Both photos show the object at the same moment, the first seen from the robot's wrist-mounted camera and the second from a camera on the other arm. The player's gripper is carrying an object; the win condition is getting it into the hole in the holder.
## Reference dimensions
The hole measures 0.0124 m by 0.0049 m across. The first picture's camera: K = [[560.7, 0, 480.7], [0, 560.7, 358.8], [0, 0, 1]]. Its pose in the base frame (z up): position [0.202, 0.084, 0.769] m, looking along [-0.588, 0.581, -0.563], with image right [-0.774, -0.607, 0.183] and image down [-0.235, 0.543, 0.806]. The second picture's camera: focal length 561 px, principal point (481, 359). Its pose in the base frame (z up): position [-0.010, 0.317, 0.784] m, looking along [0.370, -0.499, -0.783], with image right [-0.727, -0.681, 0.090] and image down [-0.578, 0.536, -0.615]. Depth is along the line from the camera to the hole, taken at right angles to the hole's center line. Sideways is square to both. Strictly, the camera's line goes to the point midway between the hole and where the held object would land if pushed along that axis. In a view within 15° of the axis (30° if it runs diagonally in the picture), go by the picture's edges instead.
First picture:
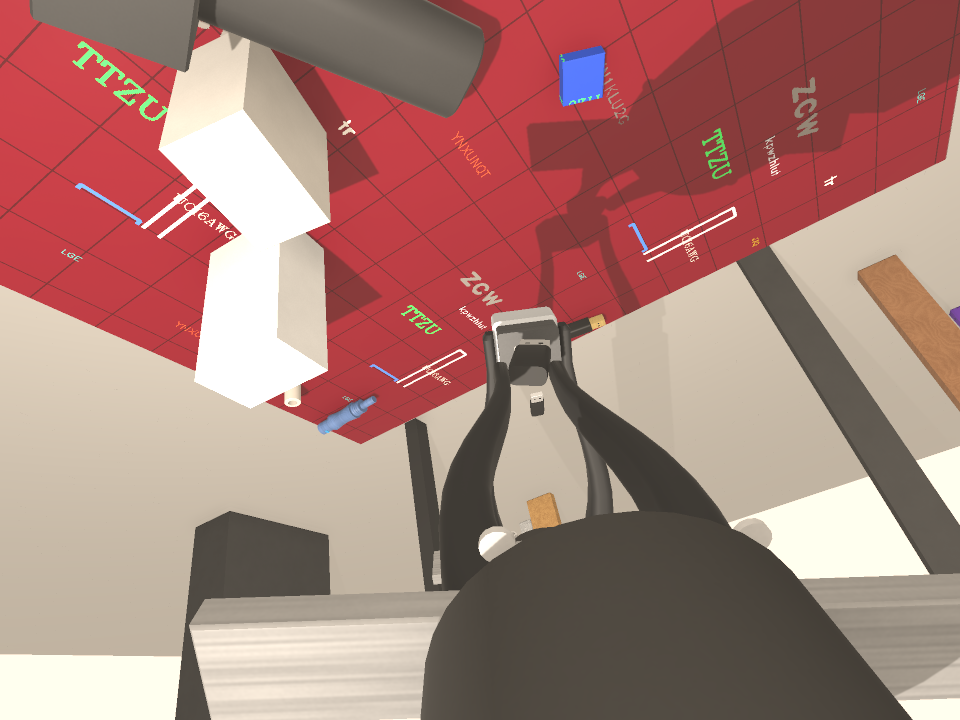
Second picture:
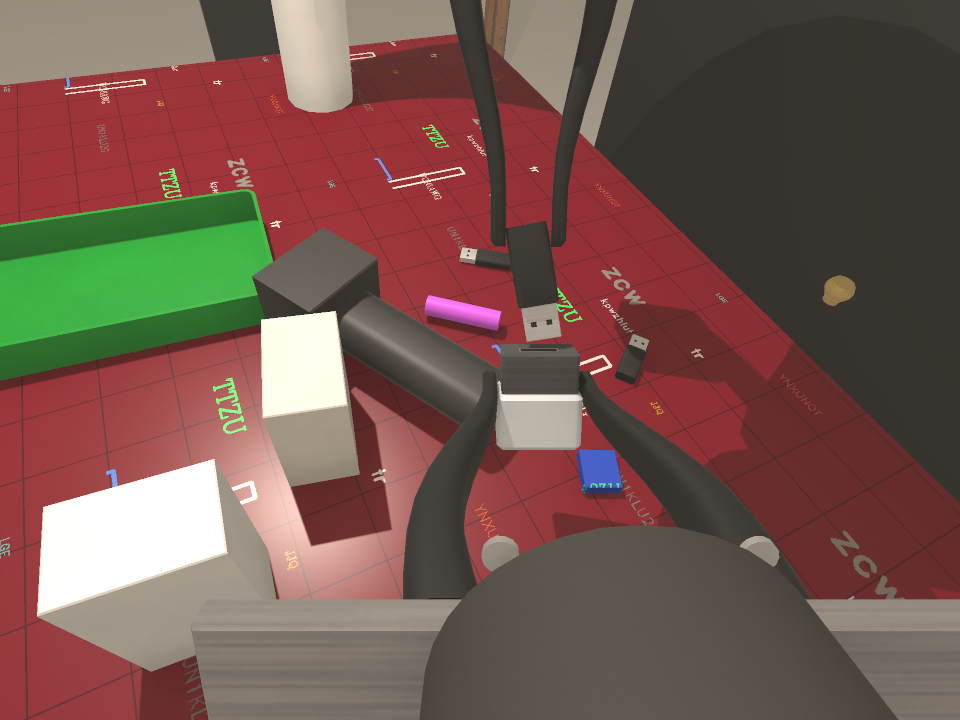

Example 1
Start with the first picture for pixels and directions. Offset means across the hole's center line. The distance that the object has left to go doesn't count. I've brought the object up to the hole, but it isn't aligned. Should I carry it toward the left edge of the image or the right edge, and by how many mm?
The left edge, 3 mm

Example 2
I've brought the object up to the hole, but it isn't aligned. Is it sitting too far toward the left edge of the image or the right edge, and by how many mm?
The right edge, 3 mm

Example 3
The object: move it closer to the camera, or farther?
Farther

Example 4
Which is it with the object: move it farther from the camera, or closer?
Move it farther from the camera, 3 mm.

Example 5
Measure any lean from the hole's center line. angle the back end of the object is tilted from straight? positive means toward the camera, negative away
+4°

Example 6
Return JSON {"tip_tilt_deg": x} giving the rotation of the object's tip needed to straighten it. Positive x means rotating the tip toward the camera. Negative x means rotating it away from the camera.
{"tip_tilt_deg": 4}

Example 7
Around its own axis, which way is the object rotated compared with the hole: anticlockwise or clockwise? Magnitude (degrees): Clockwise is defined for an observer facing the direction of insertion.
6° clockwise

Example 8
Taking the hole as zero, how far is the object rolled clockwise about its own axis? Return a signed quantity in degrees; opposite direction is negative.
6
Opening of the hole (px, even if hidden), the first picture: (529, 351)
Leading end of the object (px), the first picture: (535, 344)
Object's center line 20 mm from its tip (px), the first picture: (531, 359)
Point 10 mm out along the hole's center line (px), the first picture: (532, 358)
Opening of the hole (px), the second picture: (538, 350)
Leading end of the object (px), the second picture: (544, 338)
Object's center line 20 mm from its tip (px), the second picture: (534, 281)
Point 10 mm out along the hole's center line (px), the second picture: (539, 321)
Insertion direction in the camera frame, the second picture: [0.00, 0.97, 0.25]
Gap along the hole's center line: 3 mm
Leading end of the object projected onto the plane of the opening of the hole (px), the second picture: (543, 347)
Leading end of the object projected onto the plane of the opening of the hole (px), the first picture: (534, 342)
